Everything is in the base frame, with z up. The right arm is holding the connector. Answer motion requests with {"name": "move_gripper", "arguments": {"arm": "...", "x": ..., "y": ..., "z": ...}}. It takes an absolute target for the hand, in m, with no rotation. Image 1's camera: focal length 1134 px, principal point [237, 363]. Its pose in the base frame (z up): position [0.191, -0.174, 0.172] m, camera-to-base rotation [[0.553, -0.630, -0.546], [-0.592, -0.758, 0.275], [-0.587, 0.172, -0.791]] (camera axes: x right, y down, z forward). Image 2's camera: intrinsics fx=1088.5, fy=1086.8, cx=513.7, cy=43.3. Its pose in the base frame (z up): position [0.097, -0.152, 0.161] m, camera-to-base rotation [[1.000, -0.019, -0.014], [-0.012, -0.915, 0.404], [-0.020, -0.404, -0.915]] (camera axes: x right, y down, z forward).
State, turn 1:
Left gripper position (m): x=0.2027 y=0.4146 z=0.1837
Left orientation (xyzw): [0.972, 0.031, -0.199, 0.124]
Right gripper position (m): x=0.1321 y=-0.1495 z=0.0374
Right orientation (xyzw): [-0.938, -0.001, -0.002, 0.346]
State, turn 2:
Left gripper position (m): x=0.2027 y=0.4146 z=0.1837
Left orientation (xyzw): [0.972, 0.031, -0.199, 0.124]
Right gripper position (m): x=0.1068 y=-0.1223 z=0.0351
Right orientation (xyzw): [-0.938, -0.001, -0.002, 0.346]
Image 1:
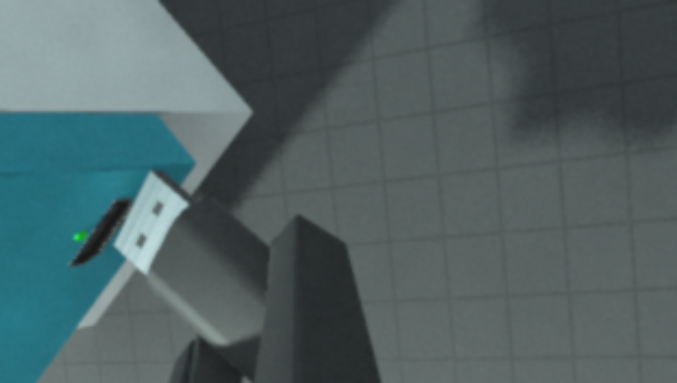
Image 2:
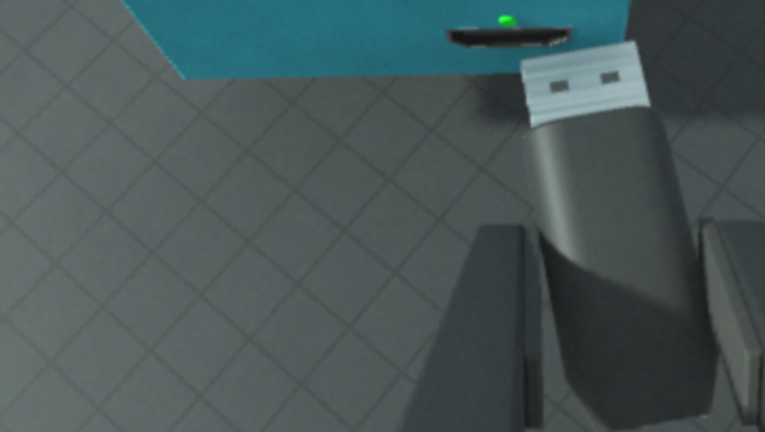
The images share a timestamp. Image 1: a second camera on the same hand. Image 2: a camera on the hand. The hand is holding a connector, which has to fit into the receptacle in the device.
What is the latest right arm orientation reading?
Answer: [-0.938, -0.001, -0.002, 0.346]

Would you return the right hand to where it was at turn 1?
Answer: {"name": "move_gripper", "arguments": {"arm": "right", "x": 0.1321, "y": -0.1495, "z": 0.0374}}

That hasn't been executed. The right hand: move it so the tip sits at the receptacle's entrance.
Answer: {"name": "move_gripper", "arguments": {"arm": "right", "x": 0.0985, "y": -0.1198, "z": 0.0354}}

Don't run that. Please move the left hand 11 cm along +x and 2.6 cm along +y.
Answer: {"name": "move_gripper", "arguments": {"arm": "left", "x": 0.3127, "y": 0.4406, "z": 0.1837}}
